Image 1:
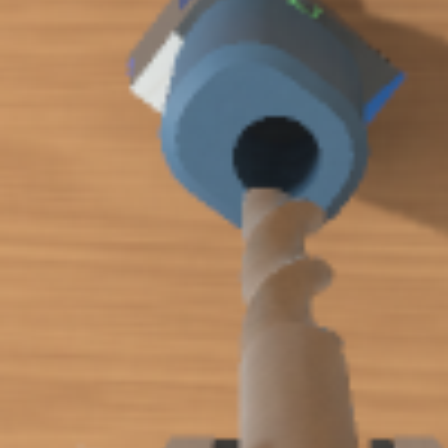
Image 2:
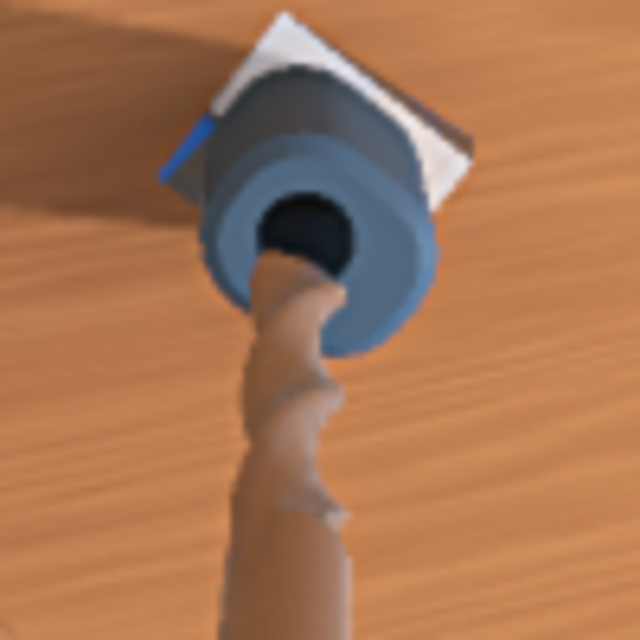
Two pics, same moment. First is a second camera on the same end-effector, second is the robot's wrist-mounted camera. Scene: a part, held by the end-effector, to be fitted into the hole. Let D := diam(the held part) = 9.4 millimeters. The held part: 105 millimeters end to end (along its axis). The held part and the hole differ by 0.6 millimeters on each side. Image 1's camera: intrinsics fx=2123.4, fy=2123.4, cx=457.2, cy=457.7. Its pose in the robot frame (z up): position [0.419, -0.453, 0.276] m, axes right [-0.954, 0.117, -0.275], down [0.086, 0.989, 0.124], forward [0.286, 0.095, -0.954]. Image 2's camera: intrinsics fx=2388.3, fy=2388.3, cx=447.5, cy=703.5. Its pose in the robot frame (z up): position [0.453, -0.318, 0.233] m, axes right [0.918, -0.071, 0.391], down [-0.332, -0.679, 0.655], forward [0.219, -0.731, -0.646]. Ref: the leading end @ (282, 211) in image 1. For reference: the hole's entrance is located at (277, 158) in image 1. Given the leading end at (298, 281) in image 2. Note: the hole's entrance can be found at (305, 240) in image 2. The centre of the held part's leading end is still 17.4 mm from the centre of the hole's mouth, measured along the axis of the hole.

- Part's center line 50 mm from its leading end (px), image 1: (291, 344)
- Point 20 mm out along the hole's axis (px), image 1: (275, 207)
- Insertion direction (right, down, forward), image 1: [-0.07, -0.40, 0.91]
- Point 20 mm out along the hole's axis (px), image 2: (307, 302)
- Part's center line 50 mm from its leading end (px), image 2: (288, 512)
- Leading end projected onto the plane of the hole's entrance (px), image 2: (297, 228)
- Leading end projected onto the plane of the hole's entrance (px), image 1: (284, 169)
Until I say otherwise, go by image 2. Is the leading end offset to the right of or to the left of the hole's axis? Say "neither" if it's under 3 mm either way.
neither
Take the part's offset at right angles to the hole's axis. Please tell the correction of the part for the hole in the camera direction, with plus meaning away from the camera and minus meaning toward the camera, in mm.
+1.3 mm
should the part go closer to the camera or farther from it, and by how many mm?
farther from the camera, 1.3 mm
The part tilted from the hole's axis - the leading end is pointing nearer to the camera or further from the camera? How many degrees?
Nearer, 3°
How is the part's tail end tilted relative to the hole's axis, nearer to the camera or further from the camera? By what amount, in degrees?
Further, 3°
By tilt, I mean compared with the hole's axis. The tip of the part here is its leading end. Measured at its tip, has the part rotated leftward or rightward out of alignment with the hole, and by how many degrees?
Rightward, 2°
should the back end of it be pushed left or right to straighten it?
right
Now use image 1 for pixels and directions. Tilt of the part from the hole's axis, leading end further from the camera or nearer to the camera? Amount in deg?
Further, 3°
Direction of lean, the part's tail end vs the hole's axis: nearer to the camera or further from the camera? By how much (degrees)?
Nearer, 3°
